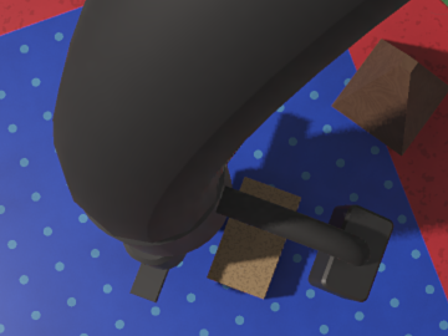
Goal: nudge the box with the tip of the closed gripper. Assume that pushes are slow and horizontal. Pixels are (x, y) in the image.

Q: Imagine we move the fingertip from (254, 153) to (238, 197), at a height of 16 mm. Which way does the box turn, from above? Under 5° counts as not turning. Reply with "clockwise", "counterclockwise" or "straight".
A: counterclockwise
